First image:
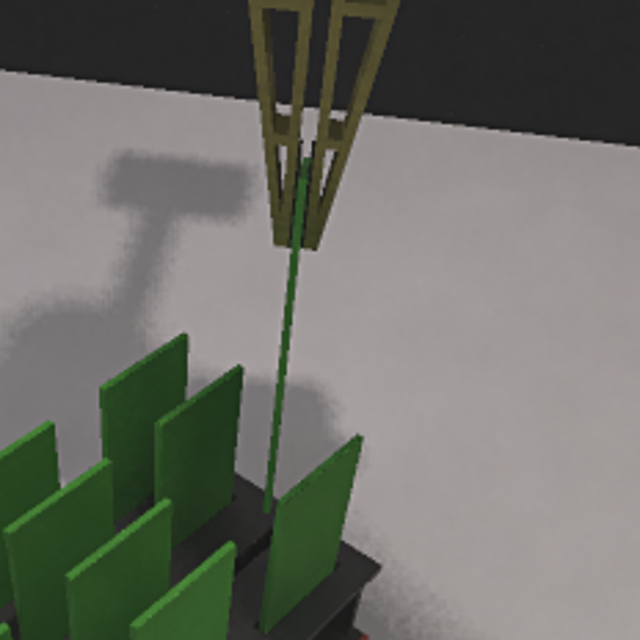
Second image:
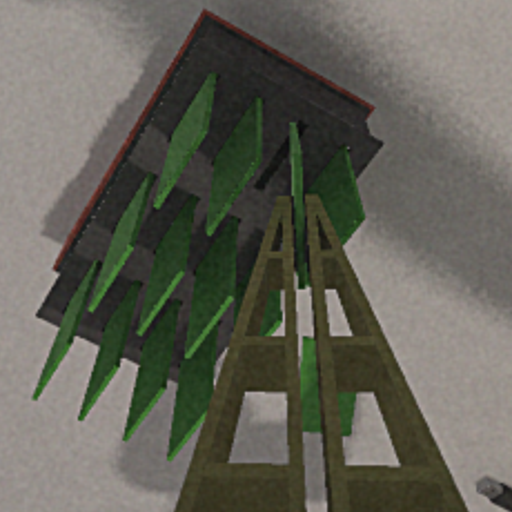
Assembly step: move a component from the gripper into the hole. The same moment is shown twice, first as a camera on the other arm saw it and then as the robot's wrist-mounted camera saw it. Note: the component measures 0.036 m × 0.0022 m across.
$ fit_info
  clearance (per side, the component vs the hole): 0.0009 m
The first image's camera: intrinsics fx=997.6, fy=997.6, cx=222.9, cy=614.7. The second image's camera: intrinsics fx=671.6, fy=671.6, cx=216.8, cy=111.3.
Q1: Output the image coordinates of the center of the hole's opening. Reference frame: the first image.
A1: x=244, y=558
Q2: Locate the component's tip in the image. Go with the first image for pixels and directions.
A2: x=269, y=487
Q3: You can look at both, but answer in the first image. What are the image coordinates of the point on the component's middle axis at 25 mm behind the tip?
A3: x=278, y=409
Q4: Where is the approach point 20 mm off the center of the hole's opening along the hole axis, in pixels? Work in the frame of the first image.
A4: x=249, y=515
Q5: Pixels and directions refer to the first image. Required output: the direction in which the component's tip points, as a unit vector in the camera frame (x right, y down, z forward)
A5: [-0.07, 0.84, 0.54]
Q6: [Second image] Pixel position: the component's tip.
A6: x=294, y=168
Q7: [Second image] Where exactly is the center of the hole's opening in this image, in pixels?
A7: x=280, y=157
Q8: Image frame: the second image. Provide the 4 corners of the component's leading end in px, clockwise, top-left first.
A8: x=289, y=122, x=295, y=122, x=298, y=213, x=292, y=213
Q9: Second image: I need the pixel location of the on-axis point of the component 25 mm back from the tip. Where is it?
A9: x=295, y=179
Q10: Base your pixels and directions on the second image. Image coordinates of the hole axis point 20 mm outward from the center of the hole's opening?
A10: x=281, y=179
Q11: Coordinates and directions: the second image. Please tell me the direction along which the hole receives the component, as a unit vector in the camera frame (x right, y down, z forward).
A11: [0.06, -0.40, 0.92]
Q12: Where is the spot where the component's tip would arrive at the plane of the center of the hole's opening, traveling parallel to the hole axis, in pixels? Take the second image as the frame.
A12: x=291, y=140
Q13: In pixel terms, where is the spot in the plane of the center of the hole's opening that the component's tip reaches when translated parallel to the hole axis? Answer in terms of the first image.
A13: x=262, y=542
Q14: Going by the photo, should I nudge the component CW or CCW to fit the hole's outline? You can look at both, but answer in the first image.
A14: Nudge it 34° CW.
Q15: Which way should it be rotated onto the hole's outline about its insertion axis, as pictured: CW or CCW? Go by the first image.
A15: CW
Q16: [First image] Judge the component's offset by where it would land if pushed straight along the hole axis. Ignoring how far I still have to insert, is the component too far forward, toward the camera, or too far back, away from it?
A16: It's too far back.
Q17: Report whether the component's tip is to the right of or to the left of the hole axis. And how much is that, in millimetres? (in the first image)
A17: 5.0 mm right
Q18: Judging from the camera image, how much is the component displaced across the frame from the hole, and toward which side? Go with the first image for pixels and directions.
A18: 5.0 mm toward the right
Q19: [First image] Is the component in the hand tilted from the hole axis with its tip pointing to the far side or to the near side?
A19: near side
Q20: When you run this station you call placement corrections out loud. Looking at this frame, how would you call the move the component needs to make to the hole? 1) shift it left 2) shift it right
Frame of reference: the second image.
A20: 1
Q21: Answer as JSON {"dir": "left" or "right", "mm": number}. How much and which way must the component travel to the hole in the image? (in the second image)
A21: {"dir": "left", "mm": 5.3}
